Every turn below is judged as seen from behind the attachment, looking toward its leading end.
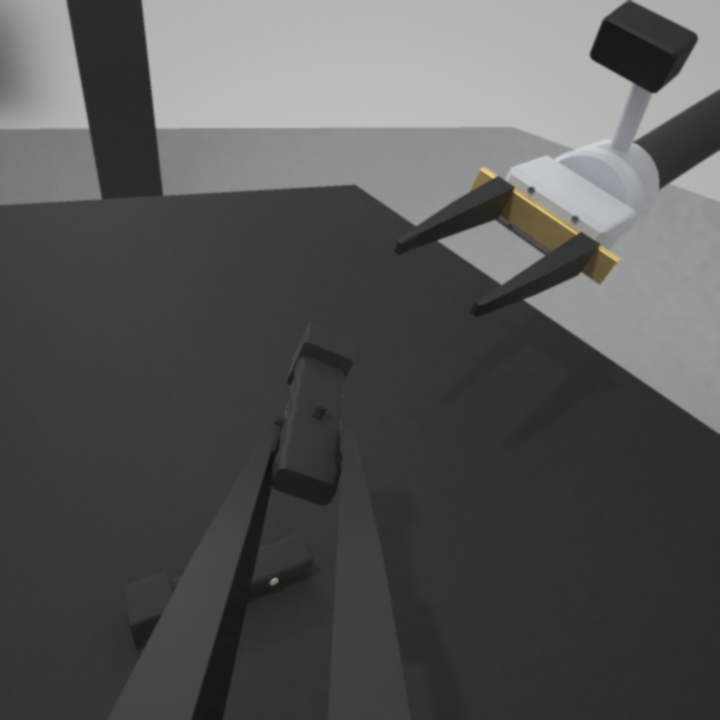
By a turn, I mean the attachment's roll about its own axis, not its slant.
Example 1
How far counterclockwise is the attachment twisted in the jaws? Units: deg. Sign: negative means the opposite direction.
-24
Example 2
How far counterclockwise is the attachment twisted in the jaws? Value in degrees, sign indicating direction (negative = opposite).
-24
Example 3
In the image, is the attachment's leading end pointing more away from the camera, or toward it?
away
